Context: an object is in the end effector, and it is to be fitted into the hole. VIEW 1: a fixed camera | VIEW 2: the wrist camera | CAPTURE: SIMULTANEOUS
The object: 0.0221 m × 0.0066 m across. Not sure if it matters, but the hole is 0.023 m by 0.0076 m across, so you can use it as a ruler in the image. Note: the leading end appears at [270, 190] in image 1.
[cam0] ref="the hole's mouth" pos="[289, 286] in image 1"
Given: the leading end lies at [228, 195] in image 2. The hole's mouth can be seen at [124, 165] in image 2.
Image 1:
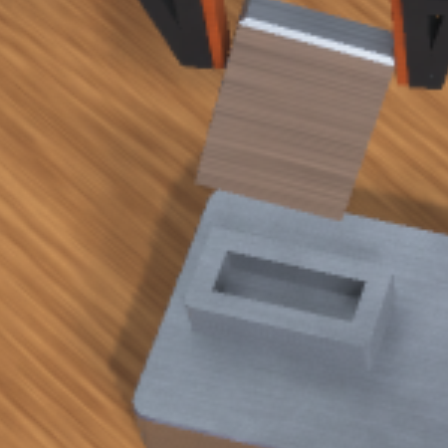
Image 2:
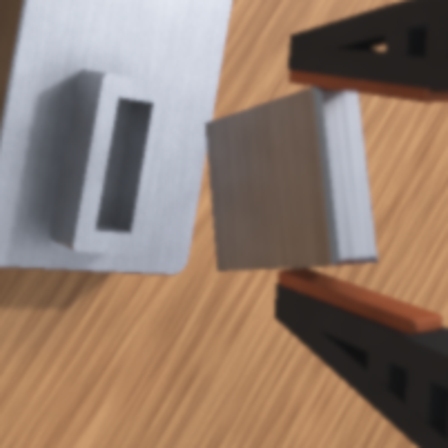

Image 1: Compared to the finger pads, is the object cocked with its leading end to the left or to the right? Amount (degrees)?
15 degrees left
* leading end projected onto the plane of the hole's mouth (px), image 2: [125, 165]

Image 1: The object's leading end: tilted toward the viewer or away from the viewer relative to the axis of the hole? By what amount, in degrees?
7 degrees toward

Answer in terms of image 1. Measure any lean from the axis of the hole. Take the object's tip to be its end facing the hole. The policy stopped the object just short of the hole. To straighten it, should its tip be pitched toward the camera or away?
Its tip should be pitched away from the camera.
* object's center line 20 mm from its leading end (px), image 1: [299, 96]
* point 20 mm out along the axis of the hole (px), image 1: [276, 219]
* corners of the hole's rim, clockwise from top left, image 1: [226, 250], [365, 281], [352, 322], [212, 290]
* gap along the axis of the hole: 28 mm

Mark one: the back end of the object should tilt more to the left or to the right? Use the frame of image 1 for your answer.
left
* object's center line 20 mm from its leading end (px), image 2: [292, 183]
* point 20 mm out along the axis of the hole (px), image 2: [194, 186]
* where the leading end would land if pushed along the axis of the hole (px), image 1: [289, 286]

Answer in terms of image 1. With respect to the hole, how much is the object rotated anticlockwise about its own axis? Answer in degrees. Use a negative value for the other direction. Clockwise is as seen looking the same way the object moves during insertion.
8

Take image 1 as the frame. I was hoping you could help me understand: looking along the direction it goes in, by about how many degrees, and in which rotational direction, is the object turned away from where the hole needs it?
8° counterclockwise
